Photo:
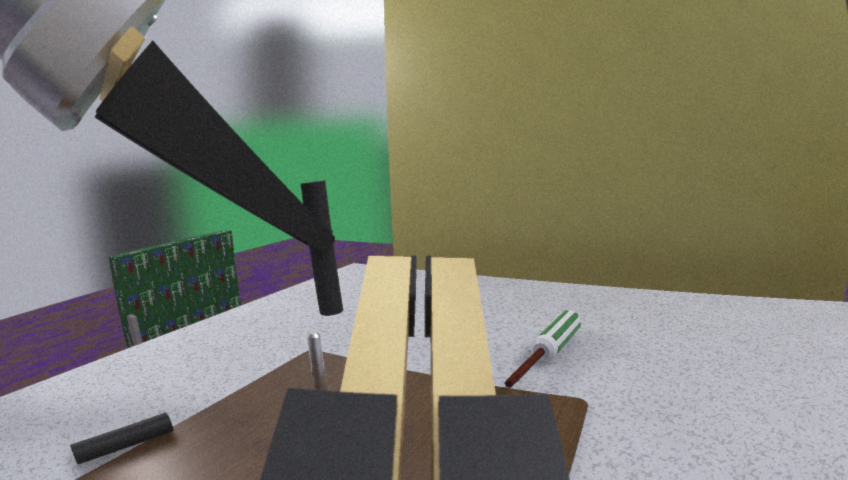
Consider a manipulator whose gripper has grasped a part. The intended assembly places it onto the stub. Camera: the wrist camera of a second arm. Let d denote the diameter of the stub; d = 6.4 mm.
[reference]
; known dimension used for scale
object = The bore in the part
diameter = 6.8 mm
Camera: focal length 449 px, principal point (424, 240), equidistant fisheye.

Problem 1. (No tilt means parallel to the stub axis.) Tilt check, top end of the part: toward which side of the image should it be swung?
Right
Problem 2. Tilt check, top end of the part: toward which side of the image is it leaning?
Left
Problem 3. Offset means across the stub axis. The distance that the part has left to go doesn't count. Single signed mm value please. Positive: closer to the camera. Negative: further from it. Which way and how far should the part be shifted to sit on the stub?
21.7
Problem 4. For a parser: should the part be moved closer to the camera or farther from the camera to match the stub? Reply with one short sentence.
It should be moved closer to the camera.
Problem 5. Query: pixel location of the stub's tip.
(313, 332)
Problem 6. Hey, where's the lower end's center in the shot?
(331, 311)
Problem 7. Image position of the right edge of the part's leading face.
(343, 309)
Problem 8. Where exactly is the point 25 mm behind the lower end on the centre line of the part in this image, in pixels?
(324, 264)
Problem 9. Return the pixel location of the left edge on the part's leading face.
(319, 313)
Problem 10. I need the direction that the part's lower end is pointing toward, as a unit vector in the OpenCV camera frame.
[0.10, 0.98, 0.18]
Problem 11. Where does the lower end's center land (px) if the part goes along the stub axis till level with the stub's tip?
(332, 315)
